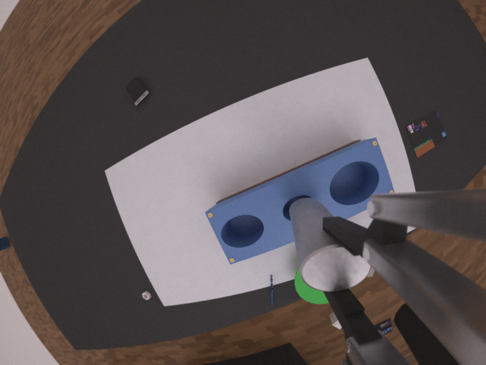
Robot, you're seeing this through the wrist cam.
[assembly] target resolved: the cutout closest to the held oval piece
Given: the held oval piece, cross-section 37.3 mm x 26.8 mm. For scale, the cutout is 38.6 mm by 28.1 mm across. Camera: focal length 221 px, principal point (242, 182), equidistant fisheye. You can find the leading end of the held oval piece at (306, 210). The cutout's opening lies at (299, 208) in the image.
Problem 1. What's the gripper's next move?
Twist the held oval piece 23 deg anticlockwise, as seen from its rear end. Shift the held oval piece 6 mm to the left and 3 mm toward the bottom of the picture. Then guide it straight in.
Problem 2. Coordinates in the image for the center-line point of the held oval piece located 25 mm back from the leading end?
(309, 216)
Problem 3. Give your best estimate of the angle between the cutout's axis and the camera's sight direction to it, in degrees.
14 deg
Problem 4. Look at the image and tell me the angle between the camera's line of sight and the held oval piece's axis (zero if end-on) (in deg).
15 deg
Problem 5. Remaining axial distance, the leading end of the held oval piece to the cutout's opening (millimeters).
Can't tell exactly when looking along the axis: probably 15 to 41 mm. A side view would help.
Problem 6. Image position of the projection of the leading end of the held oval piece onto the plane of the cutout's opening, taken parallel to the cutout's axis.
(304, 206)
